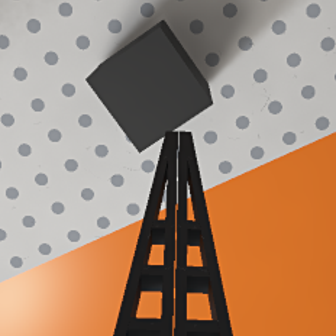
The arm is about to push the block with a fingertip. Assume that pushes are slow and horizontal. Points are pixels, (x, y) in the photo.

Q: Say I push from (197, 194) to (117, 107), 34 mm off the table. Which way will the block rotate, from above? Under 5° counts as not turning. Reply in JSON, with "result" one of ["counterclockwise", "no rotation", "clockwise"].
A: {"result": "clockwise"}
